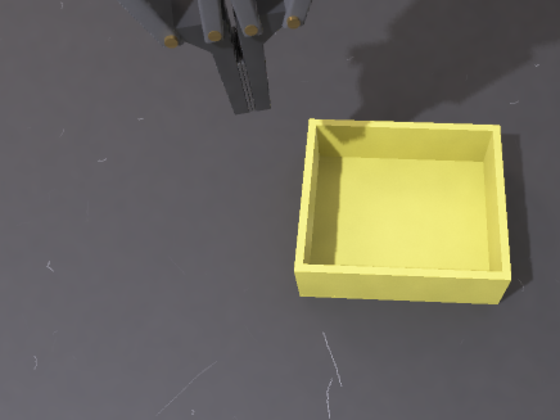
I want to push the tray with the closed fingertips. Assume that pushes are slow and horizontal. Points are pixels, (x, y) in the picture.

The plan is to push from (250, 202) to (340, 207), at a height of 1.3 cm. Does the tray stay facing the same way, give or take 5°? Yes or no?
Yes
